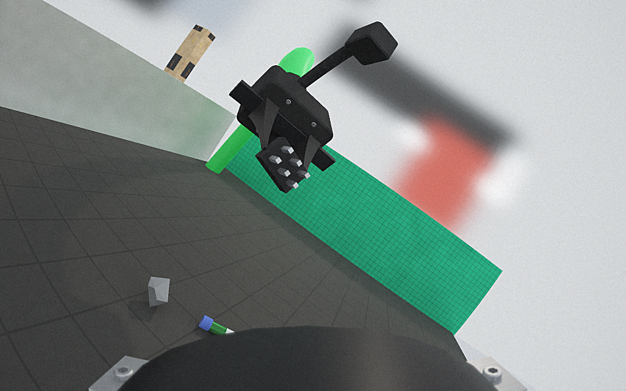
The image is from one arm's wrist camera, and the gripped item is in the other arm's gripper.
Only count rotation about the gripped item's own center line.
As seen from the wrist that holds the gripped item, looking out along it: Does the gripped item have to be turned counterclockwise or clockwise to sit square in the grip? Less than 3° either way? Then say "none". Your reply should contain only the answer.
Clockwise
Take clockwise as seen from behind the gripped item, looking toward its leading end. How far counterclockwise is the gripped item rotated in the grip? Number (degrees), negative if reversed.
17
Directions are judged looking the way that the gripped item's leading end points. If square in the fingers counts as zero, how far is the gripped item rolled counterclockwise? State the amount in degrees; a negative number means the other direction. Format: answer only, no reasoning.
17
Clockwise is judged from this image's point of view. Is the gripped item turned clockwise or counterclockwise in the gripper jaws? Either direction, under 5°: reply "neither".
Clockwise
